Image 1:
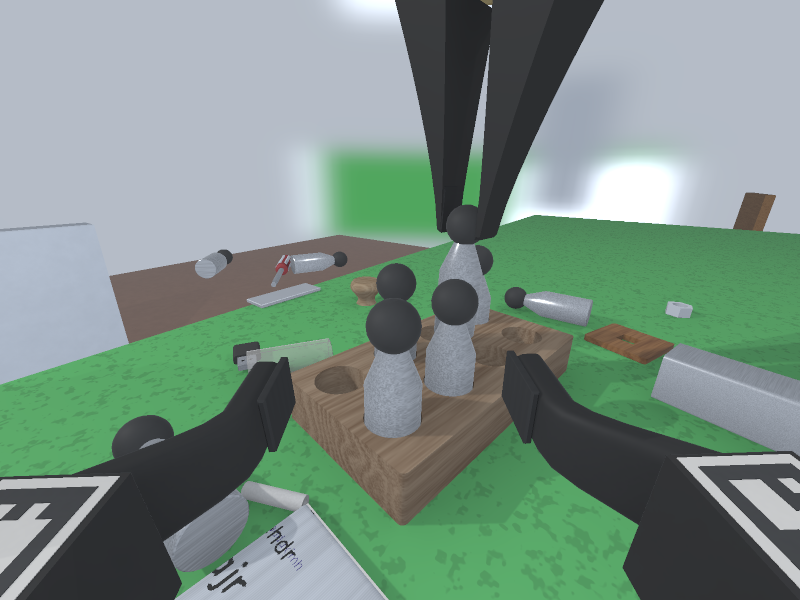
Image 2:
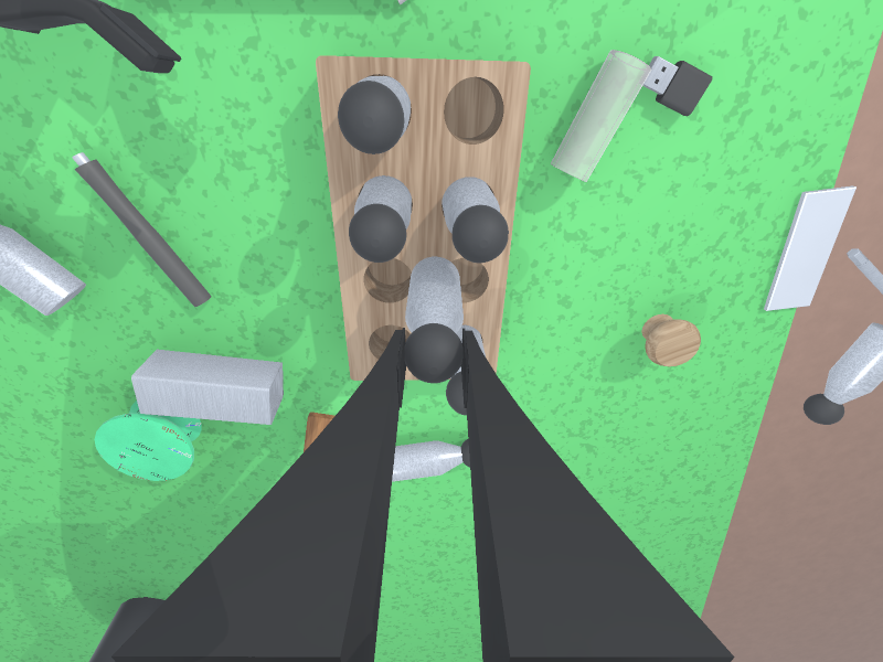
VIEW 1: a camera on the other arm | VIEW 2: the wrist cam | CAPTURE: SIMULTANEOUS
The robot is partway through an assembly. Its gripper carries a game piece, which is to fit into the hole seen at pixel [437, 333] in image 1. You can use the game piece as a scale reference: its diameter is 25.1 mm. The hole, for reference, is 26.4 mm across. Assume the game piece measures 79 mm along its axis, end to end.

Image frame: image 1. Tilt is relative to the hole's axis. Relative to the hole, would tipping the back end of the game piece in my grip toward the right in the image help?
No
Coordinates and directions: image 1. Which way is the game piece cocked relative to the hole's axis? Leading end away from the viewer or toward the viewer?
Away
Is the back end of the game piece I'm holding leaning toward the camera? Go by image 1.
Yes.
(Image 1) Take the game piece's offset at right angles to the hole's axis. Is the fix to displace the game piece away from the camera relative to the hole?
Yes
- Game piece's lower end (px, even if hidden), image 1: [453, 332]
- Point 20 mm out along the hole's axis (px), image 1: [439, 306]
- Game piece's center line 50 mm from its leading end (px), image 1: [462, 255]
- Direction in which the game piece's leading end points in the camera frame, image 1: [-0.05, 0.93, 0.38]
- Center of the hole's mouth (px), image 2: [464, 281]
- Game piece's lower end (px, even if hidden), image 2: [435, 279]
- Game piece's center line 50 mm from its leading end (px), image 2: [434, 329]
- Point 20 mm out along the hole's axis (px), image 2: [468, 297]
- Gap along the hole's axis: 8.1 mm
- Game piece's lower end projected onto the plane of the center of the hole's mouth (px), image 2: [434, 273]
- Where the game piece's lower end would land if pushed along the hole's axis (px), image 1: [452, 343]
